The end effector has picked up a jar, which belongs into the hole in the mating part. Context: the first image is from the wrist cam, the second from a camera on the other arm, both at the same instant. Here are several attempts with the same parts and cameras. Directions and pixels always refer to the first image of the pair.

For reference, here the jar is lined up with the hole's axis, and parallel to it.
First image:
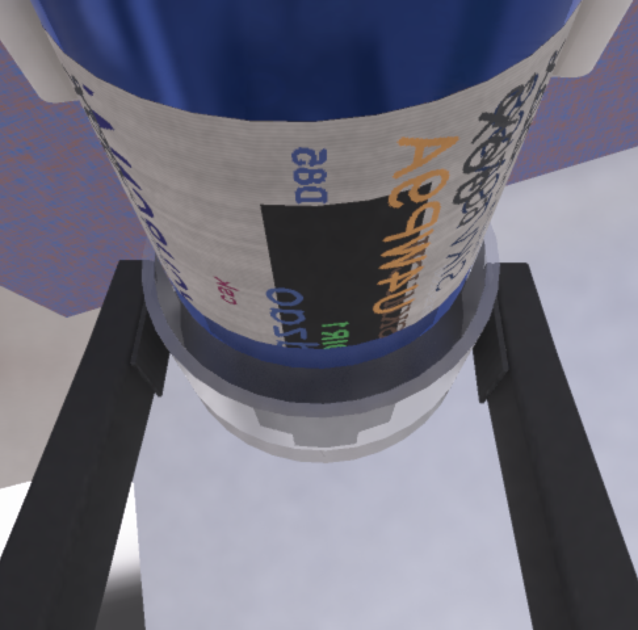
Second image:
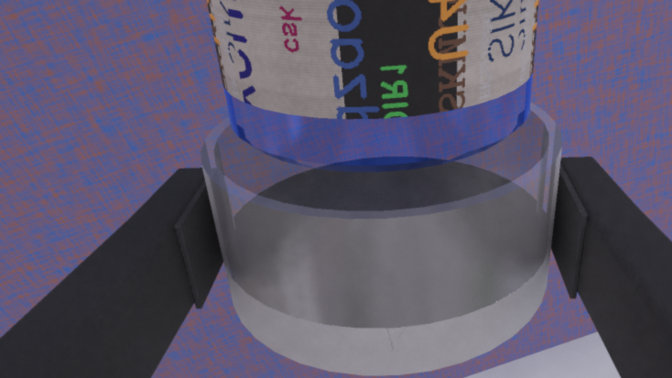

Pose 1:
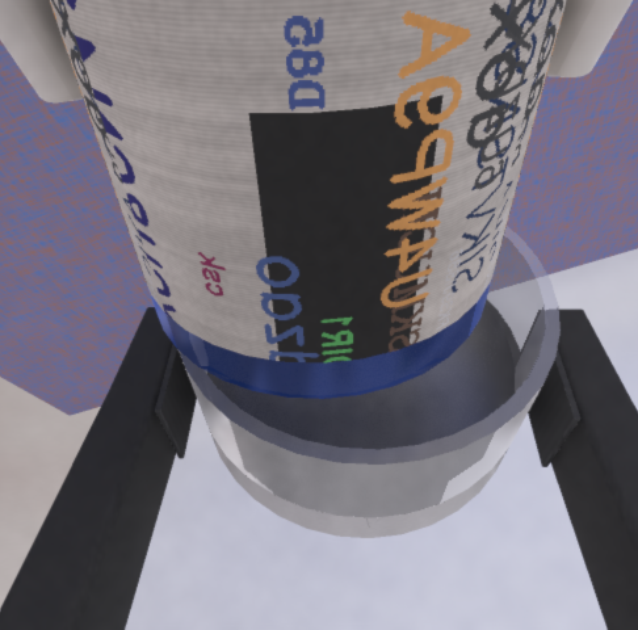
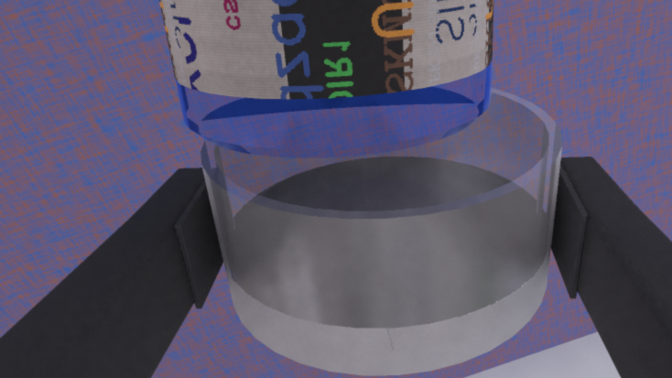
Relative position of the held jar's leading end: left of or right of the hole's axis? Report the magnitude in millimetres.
Left, 7 mm
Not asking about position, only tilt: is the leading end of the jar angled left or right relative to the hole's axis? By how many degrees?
0 degrees
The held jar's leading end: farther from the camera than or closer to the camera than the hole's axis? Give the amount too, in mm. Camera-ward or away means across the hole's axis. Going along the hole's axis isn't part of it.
Closer, 1 mm
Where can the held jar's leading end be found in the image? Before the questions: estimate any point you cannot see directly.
(318, 276)

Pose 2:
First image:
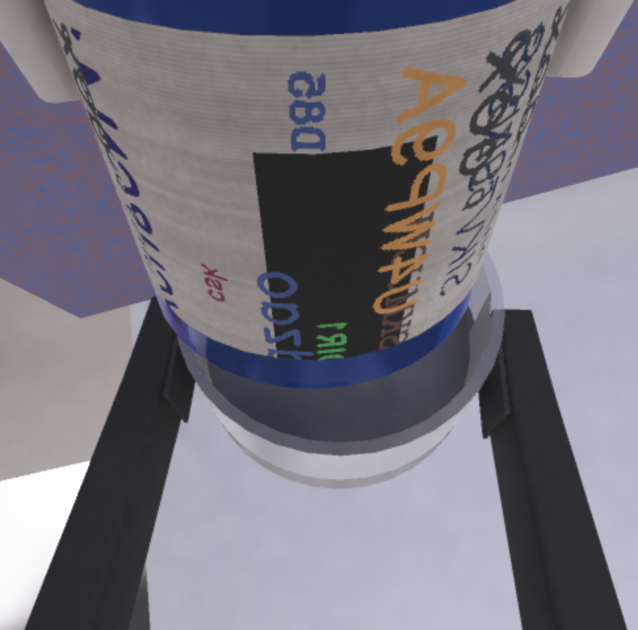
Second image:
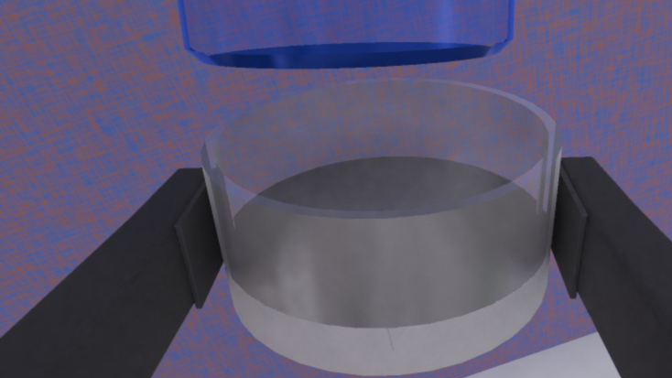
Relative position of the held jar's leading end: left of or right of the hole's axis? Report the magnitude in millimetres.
Left, 4 mm
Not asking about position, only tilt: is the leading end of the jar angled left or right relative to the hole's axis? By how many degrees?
Left, 1 degree
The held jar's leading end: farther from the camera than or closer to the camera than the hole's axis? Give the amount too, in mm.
Closer, 3 mm
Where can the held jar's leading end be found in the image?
(313, 260)
